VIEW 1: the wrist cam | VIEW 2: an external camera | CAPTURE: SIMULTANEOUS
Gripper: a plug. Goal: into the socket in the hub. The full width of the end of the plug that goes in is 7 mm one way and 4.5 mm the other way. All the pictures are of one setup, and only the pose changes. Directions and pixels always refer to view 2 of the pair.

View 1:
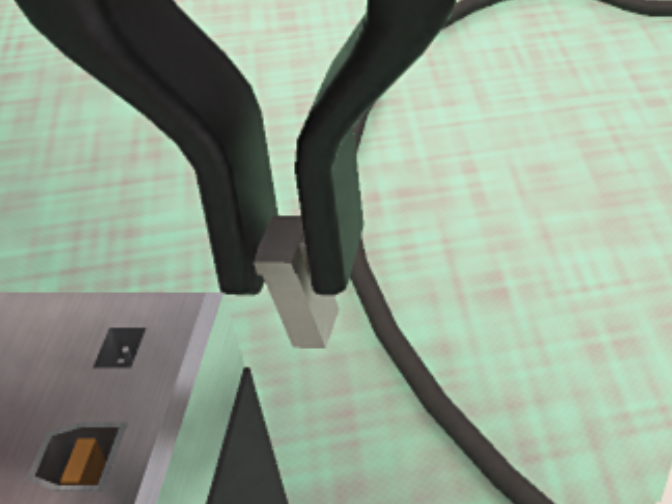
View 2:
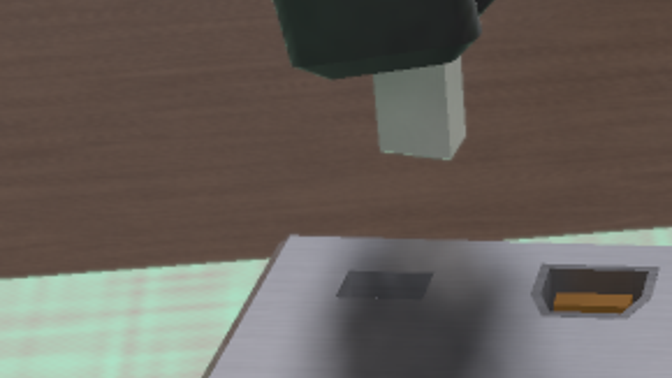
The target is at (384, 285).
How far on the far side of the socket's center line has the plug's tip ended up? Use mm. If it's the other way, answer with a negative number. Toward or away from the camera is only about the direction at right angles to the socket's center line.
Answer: +26
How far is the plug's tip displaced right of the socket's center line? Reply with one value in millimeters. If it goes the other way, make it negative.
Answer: +5
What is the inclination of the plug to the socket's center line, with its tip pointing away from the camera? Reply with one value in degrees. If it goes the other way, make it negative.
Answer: +7
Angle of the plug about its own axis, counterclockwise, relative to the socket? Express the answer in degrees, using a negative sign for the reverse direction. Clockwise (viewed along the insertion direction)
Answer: -7
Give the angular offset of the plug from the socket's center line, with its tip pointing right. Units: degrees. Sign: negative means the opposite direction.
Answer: 0
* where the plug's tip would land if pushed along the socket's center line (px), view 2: (424, 158)
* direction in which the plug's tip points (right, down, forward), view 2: [0.02, 0.79, 0.61]

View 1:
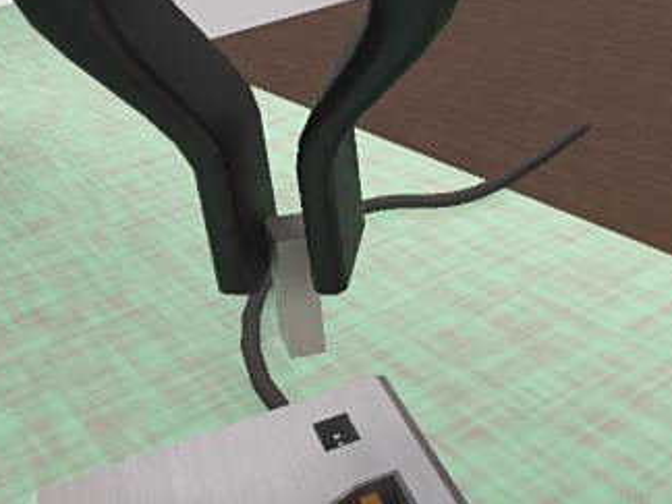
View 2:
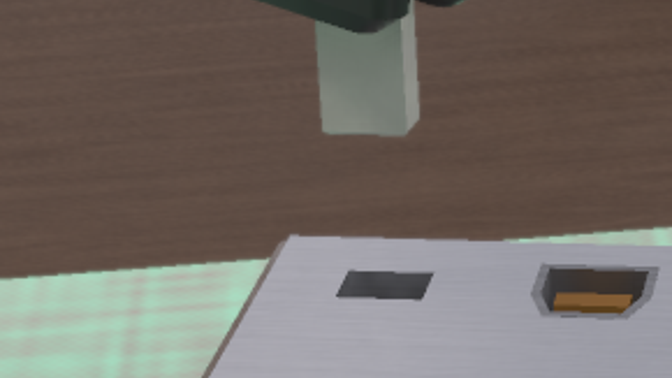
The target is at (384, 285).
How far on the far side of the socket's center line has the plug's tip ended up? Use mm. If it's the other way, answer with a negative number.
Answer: -1
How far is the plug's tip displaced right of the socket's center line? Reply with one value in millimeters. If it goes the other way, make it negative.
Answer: 0
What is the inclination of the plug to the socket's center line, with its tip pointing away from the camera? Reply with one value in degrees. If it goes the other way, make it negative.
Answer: -8
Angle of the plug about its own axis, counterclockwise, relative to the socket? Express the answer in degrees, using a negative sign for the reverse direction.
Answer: -1
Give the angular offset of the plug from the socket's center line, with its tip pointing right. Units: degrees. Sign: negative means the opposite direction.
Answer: -2
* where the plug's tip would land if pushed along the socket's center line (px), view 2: (387, 292)
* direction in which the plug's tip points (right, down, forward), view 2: [0.02, 0.92, 0.39]

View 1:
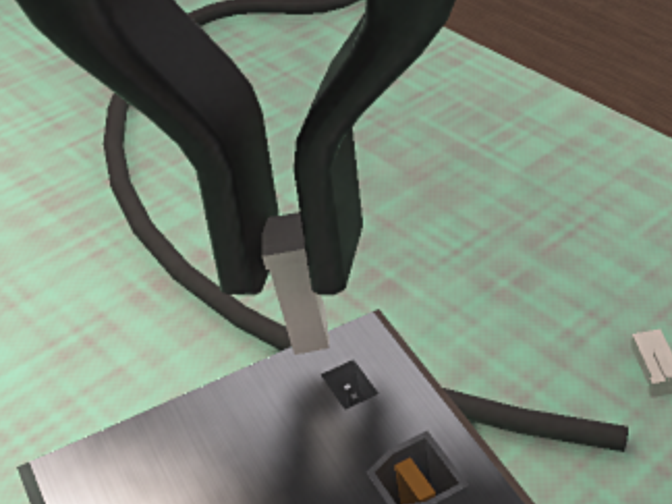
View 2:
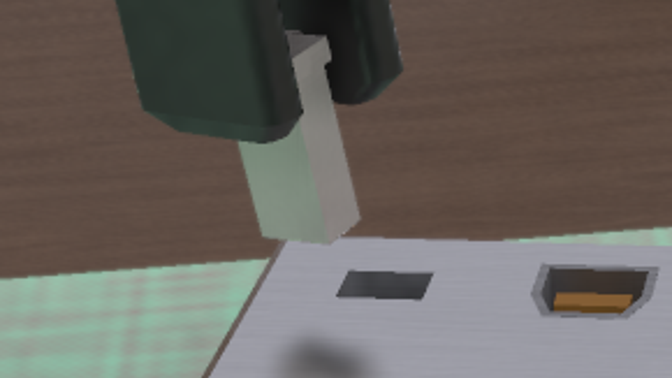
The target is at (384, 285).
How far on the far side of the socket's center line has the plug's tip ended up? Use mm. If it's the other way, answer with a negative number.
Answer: -1
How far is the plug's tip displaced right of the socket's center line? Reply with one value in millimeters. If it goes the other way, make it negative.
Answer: -6
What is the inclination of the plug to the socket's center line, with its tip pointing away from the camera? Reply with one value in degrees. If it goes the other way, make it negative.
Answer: -1
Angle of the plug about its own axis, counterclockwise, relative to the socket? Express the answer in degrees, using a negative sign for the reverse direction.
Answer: -22
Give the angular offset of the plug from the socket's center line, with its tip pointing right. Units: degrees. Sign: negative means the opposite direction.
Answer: +7
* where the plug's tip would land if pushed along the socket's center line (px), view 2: (319, 294)
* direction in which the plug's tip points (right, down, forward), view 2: [0.16, 0.85, 0.50]

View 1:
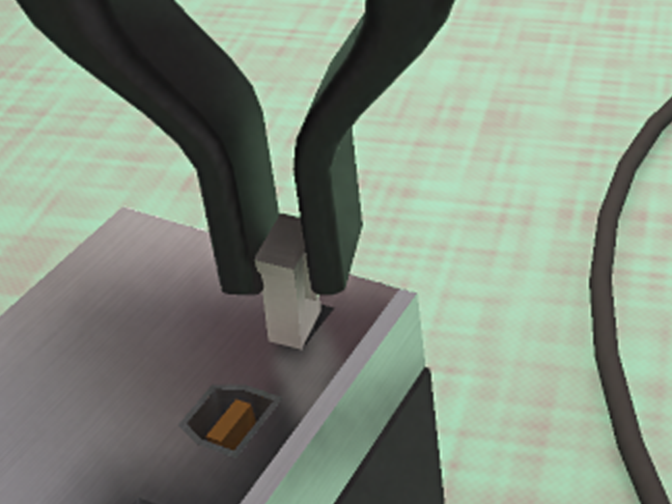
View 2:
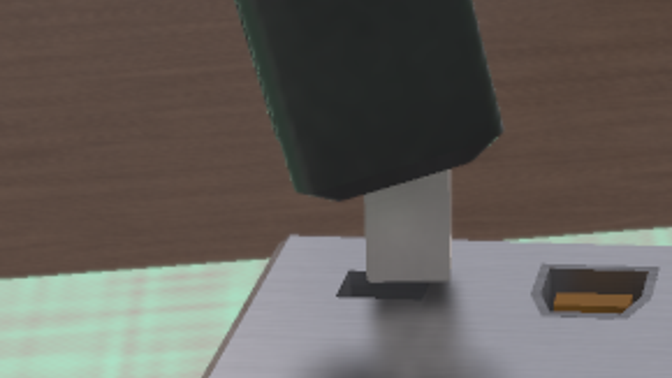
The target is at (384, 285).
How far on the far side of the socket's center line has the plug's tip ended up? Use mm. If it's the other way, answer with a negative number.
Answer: 0
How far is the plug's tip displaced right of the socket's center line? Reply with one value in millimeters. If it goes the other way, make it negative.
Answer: +2
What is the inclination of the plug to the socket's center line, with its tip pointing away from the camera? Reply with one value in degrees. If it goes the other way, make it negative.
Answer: -7
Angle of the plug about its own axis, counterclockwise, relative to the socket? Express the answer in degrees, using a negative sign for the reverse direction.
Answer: +10
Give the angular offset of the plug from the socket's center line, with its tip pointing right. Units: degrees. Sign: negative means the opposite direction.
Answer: -4
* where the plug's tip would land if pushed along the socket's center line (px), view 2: (410, 285)
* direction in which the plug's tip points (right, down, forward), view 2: [-0.01, 0.92, 0.40]

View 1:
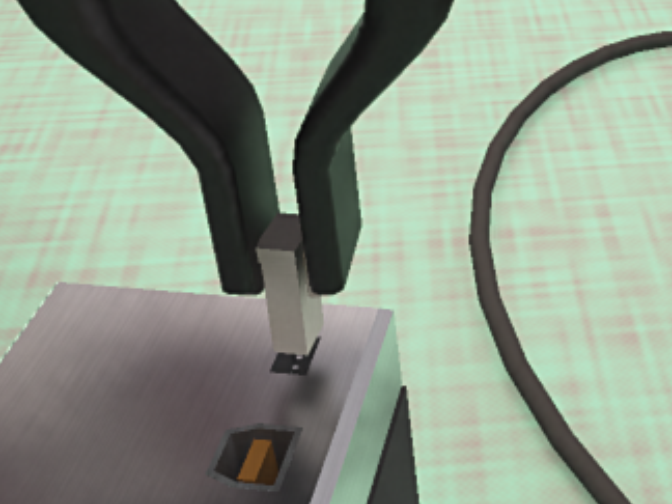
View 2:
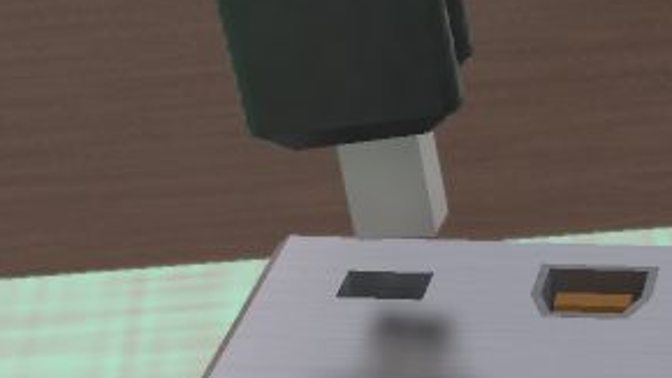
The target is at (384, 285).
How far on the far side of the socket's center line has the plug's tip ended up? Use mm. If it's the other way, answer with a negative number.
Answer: +1
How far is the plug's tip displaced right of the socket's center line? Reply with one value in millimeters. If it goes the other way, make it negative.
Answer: +2
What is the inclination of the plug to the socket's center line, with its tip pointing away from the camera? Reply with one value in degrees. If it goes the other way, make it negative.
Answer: -2
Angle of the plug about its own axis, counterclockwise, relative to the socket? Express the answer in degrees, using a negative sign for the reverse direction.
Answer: -1
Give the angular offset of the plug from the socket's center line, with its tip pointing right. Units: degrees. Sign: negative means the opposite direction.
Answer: +6
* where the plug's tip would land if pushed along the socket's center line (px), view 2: (407, 276)
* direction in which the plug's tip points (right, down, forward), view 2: [0.14, 0.86, 0.49]
